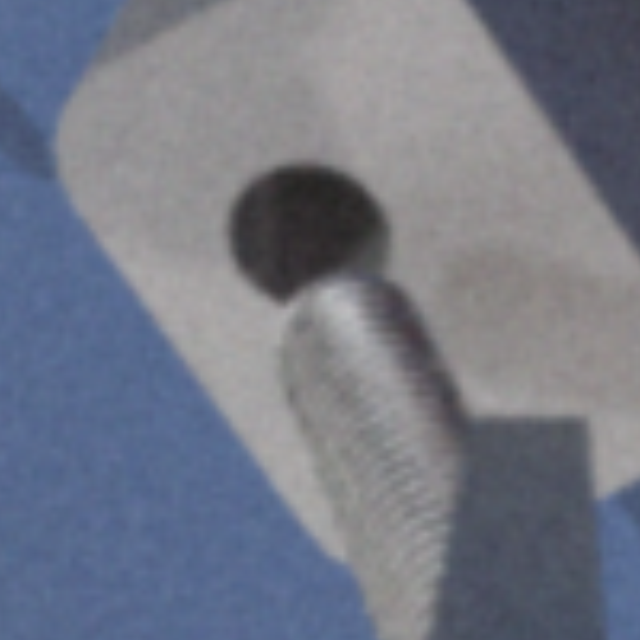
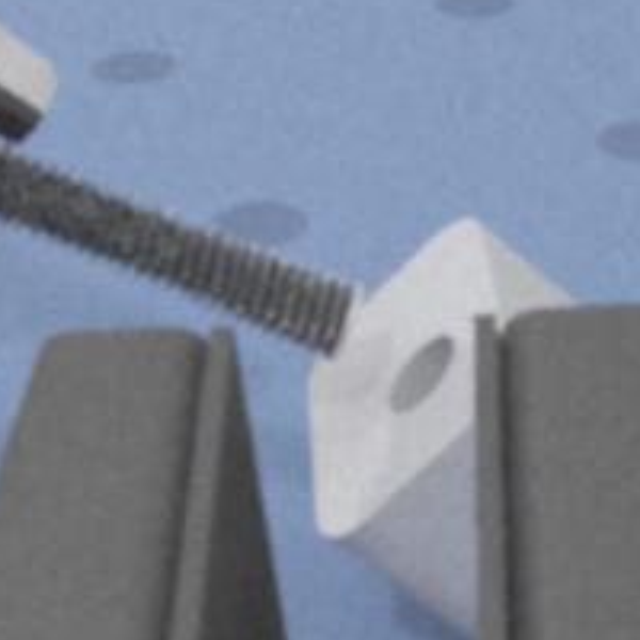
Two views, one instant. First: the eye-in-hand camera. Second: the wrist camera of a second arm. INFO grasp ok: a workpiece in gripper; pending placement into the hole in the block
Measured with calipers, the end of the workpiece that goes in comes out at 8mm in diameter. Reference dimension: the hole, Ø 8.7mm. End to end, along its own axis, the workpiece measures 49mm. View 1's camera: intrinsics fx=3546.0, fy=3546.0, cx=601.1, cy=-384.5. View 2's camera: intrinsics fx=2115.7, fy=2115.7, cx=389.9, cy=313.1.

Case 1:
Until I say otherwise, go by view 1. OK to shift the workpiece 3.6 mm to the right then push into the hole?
No. That move goes the wrong way. Swing the workpiece's rear end 19° to the left and 11° further from the camera, pivoting on its tip. Shift the workpiece 3.6 mm to the left. Then guide it straight in.
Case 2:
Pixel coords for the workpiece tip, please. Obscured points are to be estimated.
[347, 340]
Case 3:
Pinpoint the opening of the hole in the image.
[309, 238]
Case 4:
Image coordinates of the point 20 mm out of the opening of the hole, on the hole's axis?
[229, 442]
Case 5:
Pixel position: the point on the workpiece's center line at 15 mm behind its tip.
[410, 480]
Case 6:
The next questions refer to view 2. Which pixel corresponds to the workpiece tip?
[348, 325]
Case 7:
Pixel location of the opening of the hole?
[421, 374]
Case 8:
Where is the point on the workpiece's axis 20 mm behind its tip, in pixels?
[144, 241]
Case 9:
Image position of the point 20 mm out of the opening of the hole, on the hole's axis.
[257, 247]
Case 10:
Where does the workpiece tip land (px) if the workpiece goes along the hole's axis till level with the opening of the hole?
[404, 368]
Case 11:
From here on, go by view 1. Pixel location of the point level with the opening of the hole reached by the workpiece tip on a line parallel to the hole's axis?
[372, 270]
